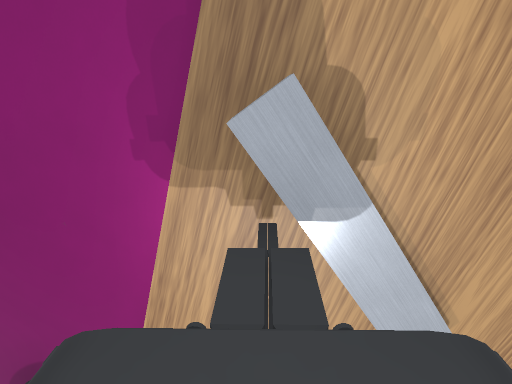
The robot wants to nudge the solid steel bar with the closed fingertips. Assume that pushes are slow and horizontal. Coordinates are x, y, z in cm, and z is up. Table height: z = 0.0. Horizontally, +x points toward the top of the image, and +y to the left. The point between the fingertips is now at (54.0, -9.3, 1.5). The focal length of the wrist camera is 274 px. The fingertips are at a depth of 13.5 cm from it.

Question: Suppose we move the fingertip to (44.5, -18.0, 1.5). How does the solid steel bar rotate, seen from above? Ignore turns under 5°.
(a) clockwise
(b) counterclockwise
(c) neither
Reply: c

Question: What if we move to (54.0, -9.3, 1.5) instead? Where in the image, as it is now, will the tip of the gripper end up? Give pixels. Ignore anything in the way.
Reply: (268, 234)
